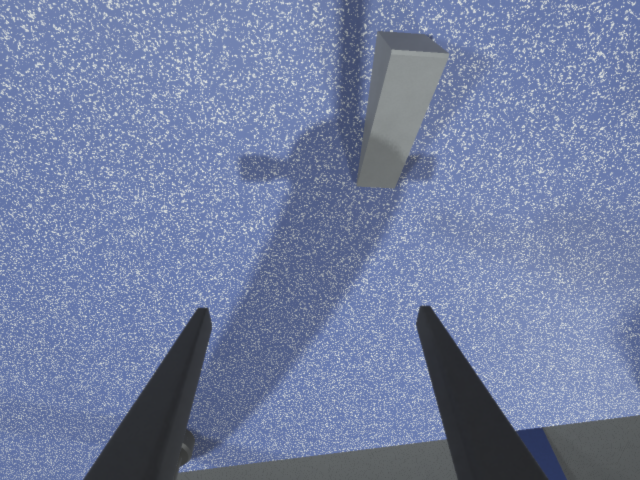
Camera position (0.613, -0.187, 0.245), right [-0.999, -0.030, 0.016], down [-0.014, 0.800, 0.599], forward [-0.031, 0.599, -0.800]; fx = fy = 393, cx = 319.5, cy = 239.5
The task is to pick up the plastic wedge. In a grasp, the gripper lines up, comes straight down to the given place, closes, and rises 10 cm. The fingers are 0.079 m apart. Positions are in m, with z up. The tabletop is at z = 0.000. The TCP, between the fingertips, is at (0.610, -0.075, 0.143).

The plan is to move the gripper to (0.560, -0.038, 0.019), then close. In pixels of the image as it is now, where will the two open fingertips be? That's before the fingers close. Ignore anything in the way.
(327, 217) and (441, 216)

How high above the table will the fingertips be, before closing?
0.019 m

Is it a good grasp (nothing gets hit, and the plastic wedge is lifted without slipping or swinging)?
No

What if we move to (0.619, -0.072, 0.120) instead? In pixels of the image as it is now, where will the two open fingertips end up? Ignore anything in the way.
(199, 281) and (383, 280)

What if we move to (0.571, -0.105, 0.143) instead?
(313, 255) and (546, 253)

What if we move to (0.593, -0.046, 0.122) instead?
(263, 324) and (431, 322)

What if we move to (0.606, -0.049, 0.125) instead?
(234, 325) and (406, 323)
